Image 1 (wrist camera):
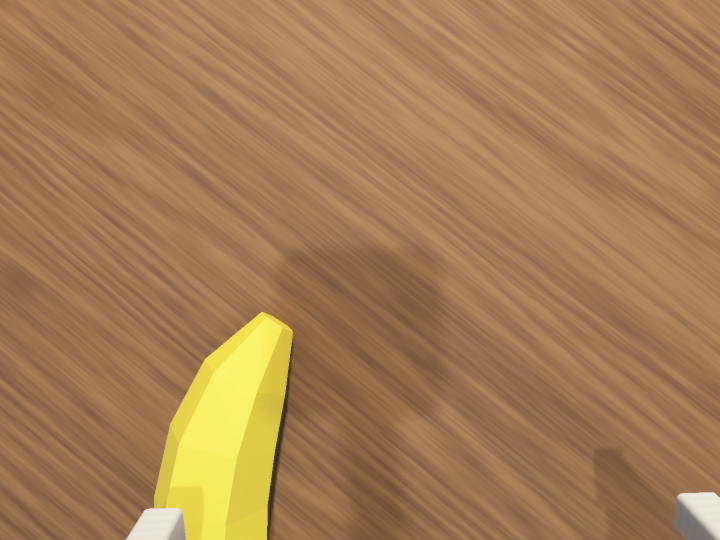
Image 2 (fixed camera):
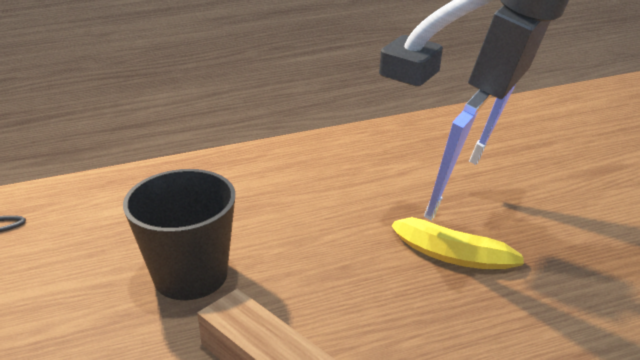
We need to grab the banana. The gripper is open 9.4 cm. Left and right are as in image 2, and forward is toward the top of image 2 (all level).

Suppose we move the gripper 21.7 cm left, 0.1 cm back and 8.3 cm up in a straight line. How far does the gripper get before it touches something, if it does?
All the way
